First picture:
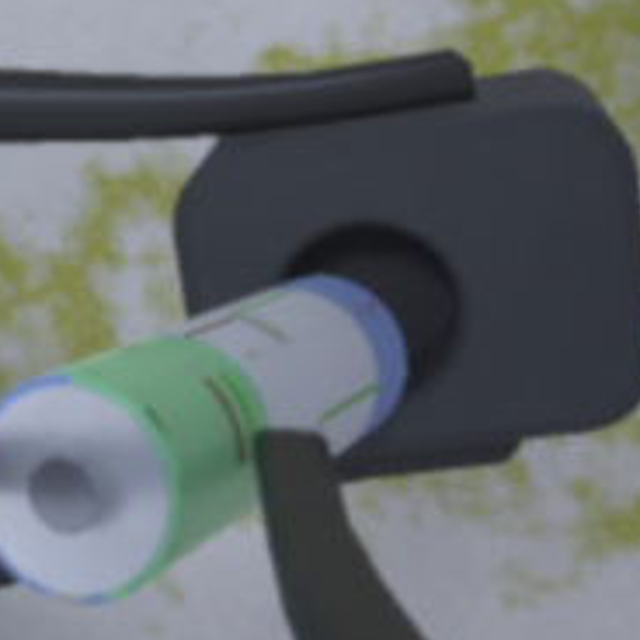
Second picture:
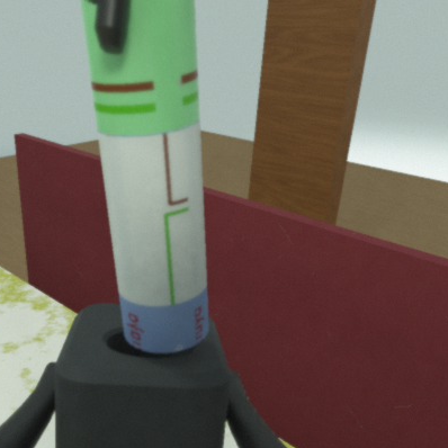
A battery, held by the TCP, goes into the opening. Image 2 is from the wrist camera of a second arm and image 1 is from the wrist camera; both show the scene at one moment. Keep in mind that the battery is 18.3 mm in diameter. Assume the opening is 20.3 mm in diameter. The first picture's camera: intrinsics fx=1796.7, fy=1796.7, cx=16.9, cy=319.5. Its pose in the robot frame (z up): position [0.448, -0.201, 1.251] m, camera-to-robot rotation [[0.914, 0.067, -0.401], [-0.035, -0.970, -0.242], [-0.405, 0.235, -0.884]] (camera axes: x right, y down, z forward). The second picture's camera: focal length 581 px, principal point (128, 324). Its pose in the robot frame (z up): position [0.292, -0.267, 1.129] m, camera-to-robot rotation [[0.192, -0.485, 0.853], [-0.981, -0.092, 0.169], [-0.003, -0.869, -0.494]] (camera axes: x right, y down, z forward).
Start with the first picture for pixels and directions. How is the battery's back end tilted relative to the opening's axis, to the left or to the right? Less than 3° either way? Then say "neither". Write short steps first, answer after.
Tip at (323, 359)
50 mm back along its center line: (145, 451)
If it were straight, that would be at (290, 519)
The difference has a component of 149.3 px to the left
At about 11.97 px/mm, that's 149.3 / 11.97 = 12.5 mm
Its back end leans asin(12.5 / 50) = 14° that way, so its tip points to the right
Answer: Left
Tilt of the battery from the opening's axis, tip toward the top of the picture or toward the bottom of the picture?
Down
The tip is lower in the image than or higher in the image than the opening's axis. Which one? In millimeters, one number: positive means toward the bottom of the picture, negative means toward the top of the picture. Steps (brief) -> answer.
Tip at (323, 359), opening at (366, 316)
Gap along the axis ≈ 4.2 mm
Pushed straight in, it lands at (325, 349)
Its miss has a component of 35.5 px toward the bottom of the picture
Scale that way ≈ 8.73 px/mm
Offset = 35.5 / 8.73 = 4.1 mm
Answer: +4.1
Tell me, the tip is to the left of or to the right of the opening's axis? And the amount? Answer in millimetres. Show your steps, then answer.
Tip at (323, 359), opening at (366, 316)
Gap along the axis ≈ 4.2 mm
Pushed straight in, it lands at (325, 349)
Its miss has a component of 39.2 px to the left
Scale that way ≈ 9.17 px/mm
Offset = 39.2 / 9.17 = 4.3 mm
Answer: 4.3 mm left
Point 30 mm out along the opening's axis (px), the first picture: (356, 393)
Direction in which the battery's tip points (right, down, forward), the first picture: [0.45, -0.14, 0.88]
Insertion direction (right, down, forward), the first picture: [0.22, -0.24, 0.95]
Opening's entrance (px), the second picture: (150, 340)
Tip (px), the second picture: (166, 330)
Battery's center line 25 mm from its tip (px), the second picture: (156, 222)
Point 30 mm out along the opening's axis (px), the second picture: (157, 206)
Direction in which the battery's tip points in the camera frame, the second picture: [0.11, 0.85, 0.52]
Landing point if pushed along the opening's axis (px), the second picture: (165, 348)
